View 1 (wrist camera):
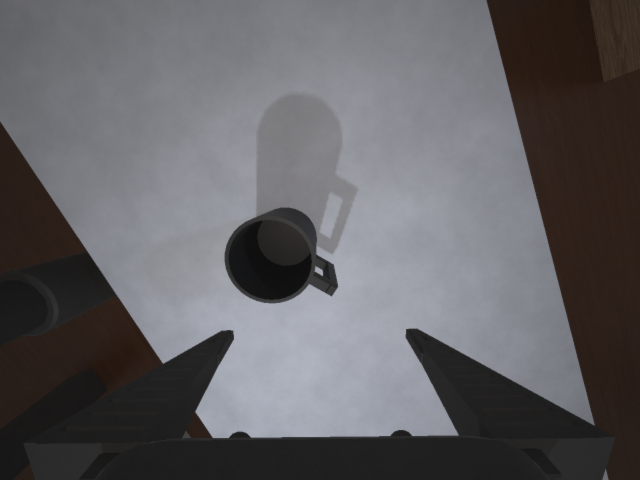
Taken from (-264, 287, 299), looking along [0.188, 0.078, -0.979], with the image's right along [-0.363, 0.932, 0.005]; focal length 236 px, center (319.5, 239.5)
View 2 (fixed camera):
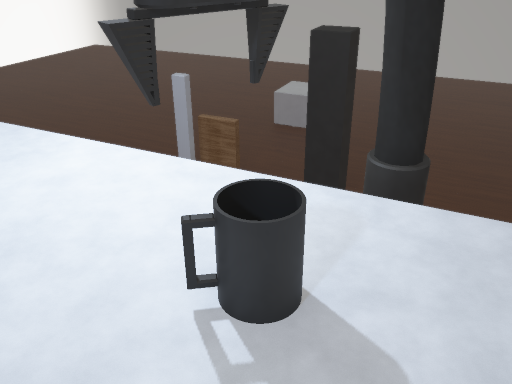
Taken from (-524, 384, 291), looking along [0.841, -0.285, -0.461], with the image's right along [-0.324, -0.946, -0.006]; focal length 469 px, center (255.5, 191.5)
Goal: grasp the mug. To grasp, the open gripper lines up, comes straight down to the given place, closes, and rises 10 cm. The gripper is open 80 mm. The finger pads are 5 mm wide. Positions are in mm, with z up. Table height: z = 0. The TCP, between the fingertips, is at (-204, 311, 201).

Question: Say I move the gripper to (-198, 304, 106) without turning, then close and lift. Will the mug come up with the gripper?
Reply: No.

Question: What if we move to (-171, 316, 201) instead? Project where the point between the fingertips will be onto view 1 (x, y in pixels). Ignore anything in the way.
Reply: (306, 392)

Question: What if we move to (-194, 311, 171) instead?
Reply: (314, 318)

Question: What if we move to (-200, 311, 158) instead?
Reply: (317, 299)

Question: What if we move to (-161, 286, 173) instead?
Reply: (254, 352)

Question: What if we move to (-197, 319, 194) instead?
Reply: (330, 342)

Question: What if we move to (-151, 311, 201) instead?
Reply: (282, 420)

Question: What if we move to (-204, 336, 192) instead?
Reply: (364, 339)
